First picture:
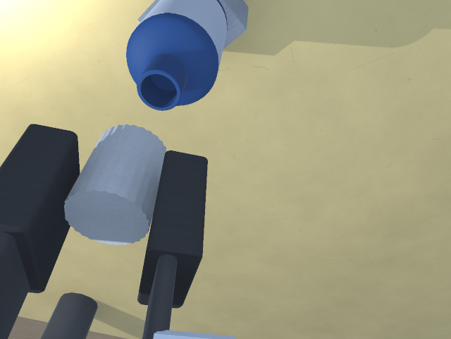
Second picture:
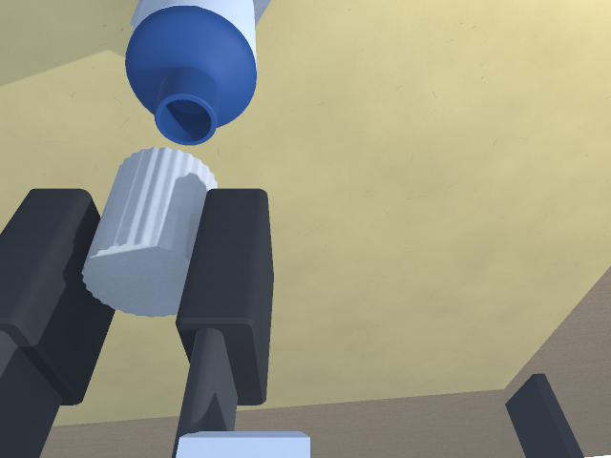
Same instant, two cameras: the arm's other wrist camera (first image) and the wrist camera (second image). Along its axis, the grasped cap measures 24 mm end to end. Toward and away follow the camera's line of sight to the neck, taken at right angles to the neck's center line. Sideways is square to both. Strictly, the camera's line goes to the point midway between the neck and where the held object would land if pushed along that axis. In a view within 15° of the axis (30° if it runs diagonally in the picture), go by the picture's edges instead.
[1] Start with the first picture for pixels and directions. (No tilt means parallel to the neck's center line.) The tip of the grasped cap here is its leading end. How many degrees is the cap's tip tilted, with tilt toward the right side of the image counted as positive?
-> -2°
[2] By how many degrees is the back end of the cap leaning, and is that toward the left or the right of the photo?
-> 2°, toward the right.
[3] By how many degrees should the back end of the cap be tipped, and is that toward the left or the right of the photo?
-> 2°, toward the left.
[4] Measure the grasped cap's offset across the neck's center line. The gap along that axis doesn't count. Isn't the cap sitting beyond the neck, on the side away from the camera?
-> Yes
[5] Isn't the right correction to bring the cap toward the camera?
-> Yes
